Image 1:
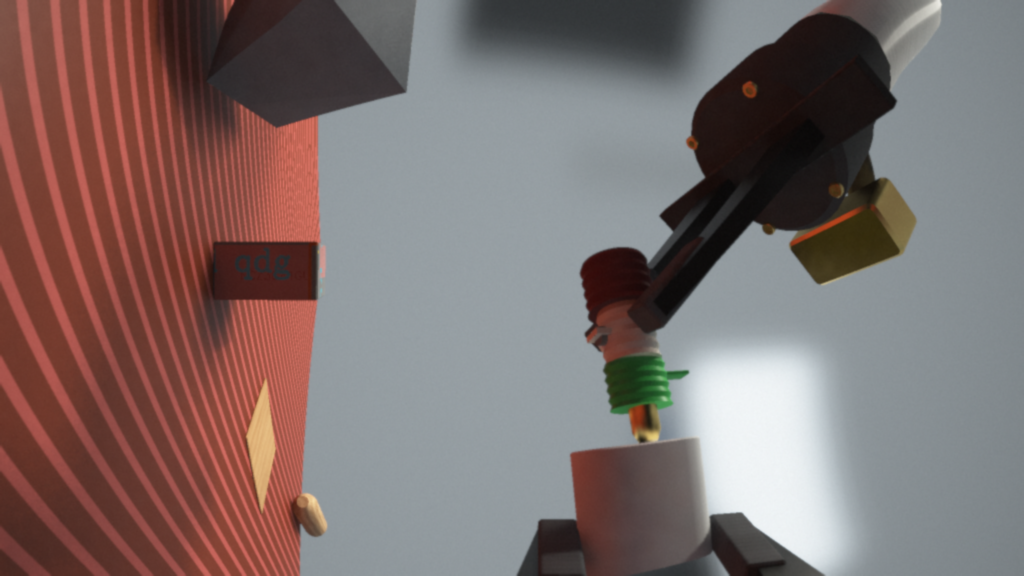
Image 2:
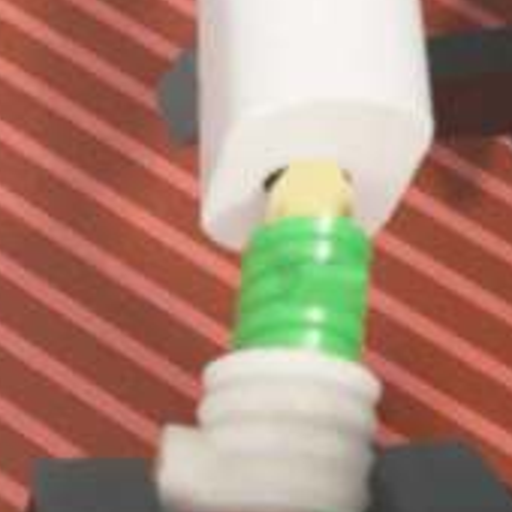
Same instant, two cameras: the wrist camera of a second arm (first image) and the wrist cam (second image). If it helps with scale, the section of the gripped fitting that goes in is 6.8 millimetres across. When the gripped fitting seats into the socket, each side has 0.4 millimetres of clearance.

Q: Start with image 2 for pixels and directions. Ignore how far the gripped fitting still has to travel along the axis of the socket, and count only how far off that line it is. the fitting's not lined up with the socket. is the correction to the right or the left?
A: to the left

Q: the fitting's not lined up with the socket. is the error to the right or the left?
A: to the right

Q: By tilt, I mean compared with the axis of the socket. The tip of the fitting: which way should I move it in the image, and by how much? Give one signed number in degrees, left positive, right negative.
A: 7°

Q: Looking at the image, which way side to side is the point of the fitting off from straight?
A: Right

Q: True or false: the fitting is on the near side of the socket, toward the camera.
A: True

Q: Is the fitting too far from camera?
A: No

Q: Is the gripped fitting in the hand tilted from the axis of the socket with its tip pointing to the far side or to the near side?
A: Far side

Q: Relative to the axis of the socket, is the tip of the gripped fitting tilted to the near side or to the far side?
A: Far side

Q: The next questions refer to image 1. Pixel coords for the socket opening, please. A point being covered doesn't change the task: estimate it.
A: [637, 444]

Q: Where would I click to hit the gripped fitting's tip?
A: [648, 441]

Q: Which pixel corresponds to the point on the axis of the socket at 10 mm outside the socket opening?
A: [631, 401]

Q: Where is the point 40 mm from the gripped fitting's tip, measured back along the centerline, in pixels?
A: [617, 284]

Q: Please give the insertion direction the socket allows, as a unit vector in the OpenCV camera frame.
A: [0.09, 0.94, -0.33]

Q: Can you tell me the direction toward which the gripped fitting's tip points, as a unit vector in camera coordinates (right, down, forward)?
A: [0.11, 0.89, -0.45]

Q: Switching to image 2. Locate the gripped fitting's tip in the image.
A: [314, 170]

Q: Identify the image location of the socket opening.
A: [306, 182]

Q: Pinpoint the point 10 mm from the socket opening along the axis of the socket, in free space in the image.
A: [310, 290]

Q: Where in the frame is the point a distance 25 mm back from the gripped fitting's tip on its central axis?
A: [283, 455]

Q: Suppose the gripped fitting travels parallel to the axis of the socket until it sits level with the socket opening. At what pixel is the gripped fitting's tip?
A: [314, 166]

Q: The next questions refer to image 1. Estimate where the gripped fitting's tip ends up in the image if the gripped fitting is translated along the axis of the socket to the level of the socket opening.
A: [648, 443]
